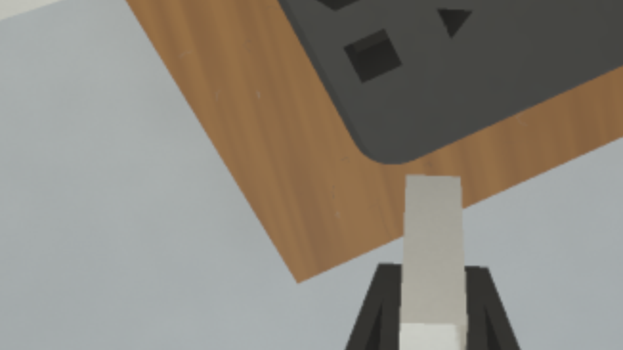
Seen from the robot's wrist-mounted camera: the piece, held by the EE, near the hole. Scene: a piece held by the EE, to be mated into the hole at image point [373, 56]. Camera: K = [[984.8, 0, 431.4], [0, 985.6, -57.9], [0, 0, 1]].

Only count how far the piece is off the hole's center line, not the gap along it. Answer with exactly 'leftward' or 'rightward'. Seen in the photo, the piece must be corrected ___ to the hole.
leftward
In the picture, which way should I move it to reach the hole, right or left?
left
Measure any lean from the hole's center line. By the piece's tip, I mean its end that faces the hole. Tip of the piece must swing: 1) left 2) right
1
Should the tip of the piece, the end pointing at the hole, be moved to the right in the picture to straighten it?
No
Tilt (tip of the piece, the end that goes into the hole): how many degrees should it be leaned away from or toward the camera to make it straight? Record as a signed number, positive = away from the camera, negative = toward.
1.6°
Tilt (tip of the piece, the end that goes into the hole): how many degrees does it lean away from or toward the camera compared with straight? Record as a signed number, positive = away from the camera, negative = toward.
-1.6°
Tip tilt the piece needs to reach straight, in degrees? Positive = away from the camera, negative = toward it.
+1.6°
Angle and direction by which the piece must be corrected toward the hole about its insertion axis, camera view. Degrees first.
25.4° counterclockwise
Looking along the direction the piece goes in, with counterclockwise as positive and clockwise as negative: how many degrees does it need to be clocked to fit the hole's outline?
25.4°
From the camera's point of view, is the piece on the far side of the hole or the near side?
The far side
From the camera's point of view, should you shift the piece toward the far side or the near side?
The near side
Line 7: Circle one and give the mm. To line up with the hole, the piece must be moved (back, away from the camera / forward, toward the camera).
Forward, toward the camera, 3.4 mm
